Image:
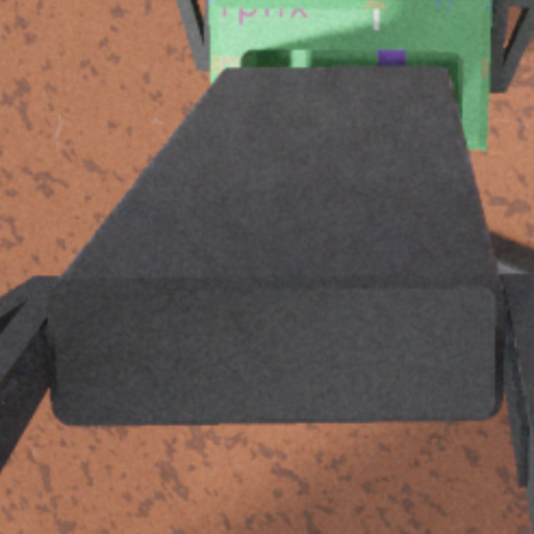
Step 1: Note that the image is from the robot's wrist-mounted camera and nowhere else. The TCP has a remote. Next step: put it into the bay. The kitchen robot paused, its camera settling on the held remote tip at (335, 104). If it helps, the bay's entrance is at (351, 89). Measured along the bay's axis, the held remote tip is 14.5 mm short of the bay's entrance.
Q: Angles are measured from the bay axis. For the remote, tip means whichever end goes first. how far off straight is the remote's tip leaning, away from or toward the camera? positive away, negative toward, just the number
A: +4°

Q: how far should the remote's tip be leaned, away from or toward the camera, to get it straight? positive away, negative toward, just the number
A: -4°

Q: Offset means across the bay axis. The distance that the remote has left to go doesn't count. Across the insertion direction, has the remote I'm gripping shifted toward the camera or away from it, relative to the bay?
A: It has shifted toward the camera.

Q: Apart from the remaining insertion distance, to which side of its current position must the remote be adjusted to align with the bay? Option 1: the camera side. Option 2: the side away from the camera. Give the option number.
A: 2

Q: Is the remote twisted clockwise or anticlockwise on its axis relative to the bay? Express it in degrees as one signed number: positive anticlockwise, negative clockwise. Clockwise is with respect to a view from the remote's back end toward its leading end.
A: 1

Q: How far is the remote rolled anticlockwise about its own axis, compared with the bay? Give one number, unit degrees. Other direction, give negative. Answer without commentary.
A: 1
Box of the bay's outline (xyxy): [239, 48, 463, 129]
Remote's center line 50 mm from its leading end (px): (318, 177)
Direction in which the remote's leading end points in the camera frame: [-0.04, -0.13, 0.99]
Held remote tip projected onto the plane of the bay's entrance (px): (339, 83)
